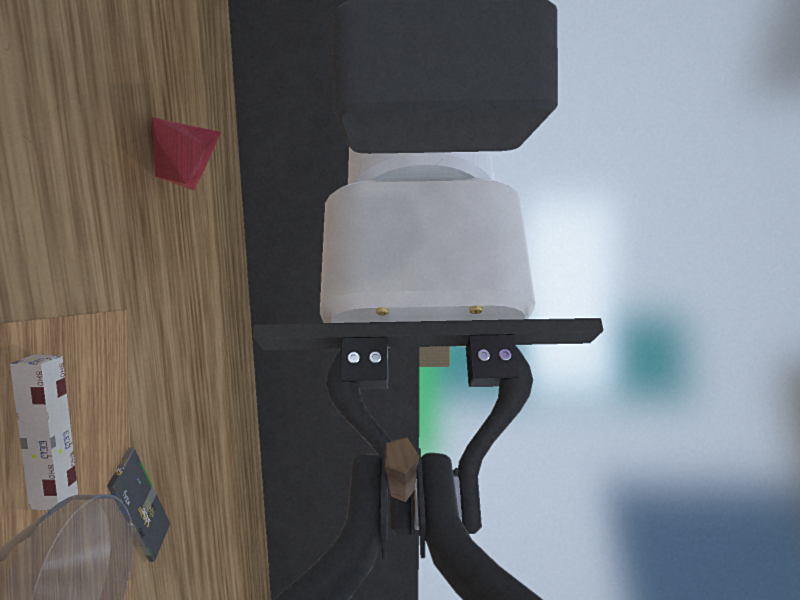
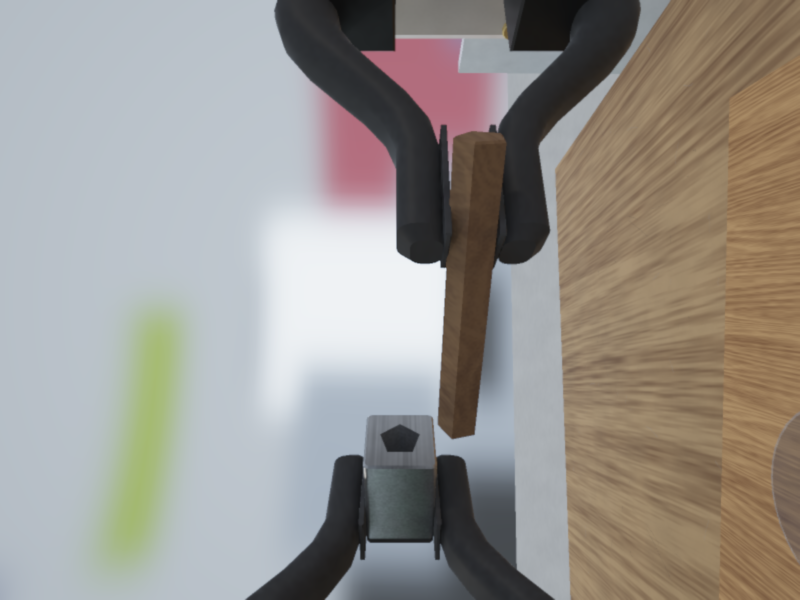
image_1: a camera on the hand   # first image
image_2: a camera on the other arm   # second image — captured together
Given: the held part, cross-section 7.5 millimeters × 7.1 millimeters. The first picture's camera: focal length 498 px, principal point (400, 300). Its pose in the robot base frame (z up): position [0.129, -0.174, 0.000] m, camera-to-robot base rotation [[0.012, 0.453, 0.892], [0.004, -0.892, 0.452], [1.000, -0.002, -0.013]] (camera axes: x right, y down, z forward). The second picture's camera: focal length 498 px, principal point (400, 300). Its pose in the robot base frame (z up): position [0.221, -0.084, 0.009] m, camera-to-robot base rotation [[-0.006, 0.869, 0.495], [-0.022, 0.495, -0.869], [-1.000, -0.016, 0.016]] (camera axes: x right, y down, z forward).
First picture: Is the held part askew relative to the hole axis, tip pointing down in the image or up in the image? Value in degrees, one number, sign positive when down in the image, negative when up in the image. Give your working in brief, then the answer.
Tip at (402, 488)
50 mm back along its center line: (400, 459)
If it were straight, that would be at (401, 462)
The difference has a component of 3.6 px up in the image
At about 4.8 px/mm, that's 3.6 / 4.8 = 0.8 mm
Its tail end leans asin(0.8 / 50) = 1° that way, so its tip points down in the image
=> 1
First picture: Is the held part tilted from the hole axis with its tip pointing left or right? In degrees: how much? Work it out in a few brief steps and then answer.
Tip at (402, 488)
50 mm back along its center line: (400, 459)
If it were straight, that would be at (401, 462)
The difference has a component of 0.6 px left
At about 4.62 px/mm, that's 0.6 / 4.62 = 0.1 mm
Its tail end leans asin(0.1 / 50) = 0° that way
=> 0°
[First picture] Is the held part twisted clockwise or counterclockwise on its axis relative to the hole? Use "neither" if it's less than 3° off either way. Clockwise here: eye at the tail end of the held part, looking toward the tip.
counterclockwise
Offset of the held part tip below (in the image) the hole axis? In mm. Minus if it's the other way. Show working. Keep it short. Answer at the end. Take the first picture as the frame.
Tip at (402, 488), hole at (437, 500)
Gap along the axis ≈ 6.3 mm
Pushed straight in, it lands at (402, 491)
Its miss has a component of 9.6 px up in the image
Scale that way ≈ 3.39 px/mm
Offset = 9.6 / 3.39 = 2.8 mm
=> -2.8
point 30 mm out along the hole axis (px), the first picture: (444, 490)
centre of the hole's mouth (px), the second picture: (399, 438)
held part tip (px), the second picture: (457, 426)
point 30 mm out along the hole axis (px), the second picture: (399, 314)
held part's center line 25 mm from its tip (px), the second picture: (466, 318)
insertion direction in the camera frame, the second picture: [0.00, 0.87, 0.49]
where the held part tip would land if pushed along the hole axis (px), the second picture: (455, 450)
